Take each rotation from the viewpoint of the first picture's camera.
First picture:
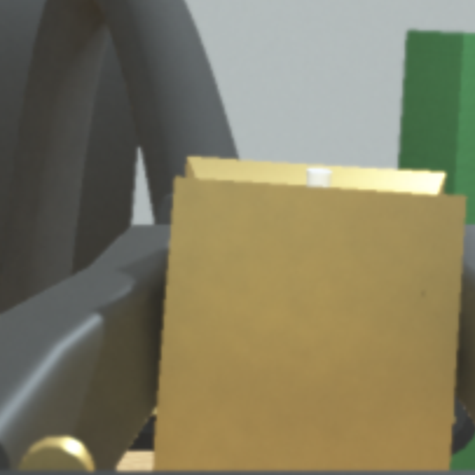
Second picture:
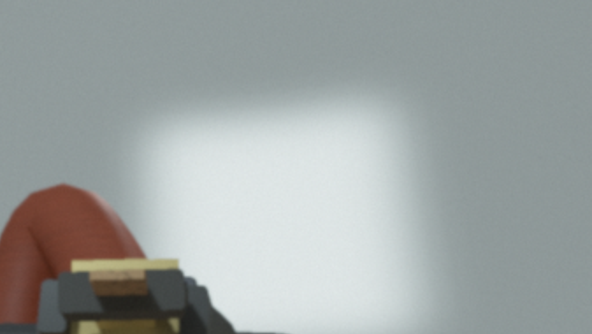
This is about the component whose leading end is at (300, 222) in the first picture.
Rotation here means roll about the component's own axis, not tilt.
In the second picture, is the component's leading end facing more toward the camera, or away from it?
Toward
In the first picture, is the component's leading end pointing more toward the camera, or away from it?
Away
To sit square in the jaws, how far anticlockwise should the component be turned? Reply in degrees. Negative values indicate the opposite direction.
4
